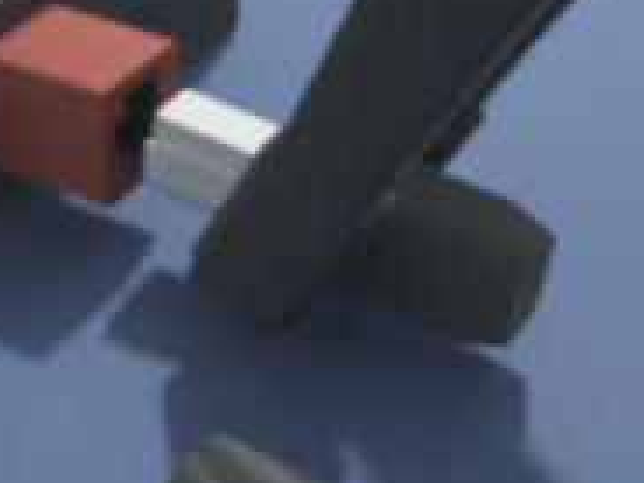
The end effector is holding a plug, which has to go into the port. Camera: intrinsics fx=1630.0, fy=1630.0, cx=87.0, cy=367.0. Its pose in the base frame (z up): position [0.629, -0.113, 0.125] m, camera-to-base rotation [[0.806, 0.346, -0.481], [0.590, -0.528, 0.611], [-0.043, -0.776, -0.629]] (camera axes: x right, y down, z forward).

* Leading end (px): (168, 139)
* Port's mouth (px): (142, 125)
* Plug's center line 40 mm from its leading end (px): (452, 259)
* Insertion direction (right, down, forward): [-0.81, -0.35, 0.48]
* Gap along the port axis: 4.0 mm
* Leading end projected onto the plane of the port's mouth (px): (142, 131)
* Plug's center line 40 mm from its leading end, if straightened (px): (455, 236)
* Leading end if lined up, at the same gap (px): (168, 134)

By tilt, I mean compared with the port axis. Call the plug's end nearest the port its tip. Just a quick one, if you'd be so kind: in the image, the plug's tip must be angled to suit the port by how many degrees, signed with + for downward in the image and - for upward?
+4°

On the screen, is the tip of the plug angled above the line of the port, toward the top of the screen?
Yes

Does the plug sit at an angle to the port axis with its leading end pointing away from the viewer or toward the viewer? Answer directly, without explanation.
Toward

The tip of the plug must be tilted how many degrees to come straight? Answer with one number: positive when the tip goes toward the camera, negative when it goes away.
-3°

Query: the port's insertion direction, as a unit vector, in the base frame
[-1.00, 0.00, 0.00]

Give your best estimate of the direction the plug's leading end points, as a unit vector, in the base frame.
[-1.00, -0.01, 0.09]
